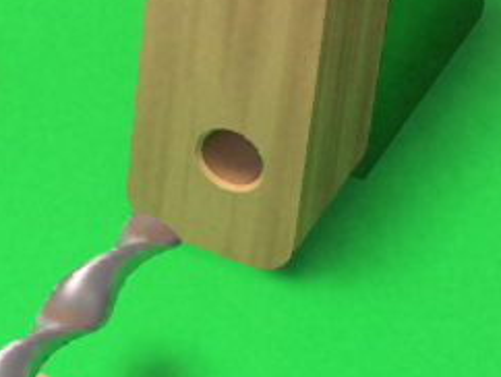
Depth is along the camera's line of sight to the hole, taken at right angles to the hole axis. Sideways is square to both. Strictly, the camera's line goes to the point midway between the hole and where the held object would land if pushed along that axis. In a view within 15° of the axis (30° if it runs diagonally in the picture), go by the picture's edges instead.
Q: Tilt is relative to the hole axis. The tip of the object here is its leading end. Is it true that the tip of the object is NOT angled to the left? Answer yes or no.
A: yes
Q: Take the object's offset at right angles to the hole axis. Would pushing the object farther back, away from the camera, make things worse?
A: No
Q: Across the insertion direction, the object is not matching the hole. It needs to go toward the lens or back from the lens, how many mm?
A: Back from the lens, 6.5 mm.
